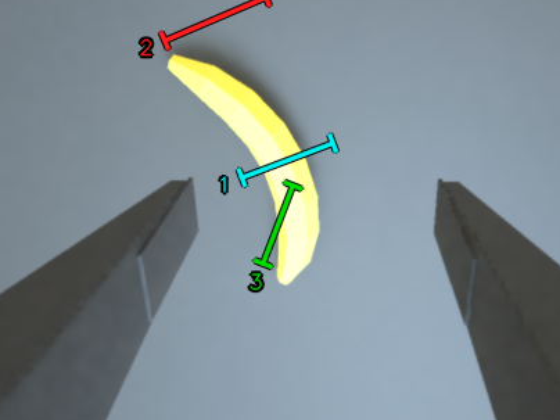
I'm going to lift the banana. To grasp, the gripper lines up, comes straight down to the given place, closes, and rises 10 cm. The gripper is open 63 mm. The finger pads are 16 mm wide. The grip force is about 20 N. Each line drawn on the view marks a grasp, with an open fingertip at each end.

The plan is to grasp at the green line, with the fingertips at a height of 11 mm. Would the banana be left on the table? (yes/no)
yes
